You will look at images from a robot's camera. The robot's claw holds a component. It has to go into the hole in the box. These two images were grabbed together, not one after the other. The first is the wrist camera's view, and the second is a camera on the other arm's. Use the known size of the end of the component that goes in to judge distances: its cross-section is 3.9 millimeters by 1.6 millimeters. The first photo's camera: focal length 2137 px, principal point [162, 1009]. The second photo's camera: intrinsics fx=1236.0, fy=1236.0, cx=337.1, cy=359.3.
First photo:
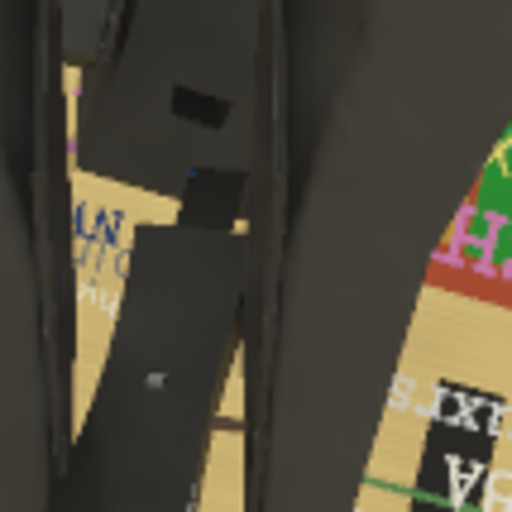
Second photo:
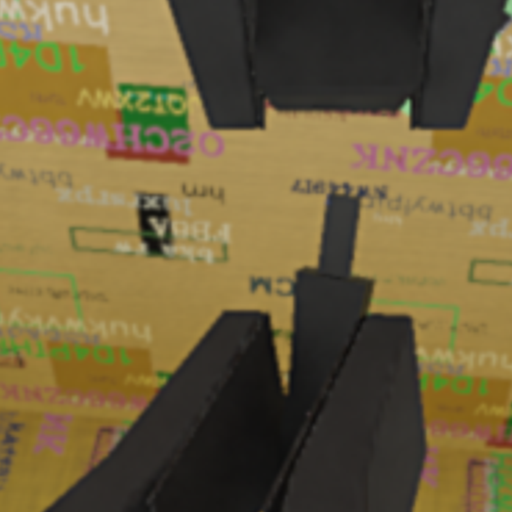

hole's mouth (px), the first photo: [200, 108]
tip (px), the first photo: [219, 179]
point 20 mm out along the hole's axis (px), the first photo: [203, 249]
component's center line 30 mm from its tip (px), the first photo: [141, 459]
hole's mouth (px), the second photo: [333, 107]
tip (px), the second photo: [346, 195]
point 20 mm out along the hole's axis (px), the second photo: [333, 293]
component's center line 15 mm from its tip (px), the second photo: [328, 328]
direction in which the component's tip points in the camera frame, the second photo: [0.13, -0.96, -0.26]
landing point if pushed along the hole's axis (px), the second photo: [346, 107]
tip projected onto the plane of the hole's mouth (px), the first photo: [217, 117]

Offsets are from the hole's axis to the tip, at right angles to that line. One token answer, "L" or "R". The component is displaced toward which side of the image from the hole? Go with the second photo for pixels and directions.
R

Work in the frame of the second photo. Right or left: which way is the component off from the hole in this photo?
It's off to the right.

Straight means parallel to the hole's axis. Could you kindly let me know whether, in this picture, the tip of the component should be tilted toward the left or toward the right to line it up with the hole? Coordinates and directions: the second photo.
The tip should be tilted toward the left.

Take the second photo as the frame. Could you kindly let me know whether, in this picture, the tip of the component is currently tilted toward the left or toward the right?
The tip is tilted toward the right.

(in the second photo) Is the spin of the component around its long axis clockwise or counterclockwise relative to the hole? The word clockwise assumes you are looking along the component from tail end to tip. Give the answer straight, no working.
counterclockwise

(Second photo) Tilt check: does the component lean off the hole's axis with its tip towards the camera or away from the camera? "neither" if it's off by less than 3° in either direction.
towards

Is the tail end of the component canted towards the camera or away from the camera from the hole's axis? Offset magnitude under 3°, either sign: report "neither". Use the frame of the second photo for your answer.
away
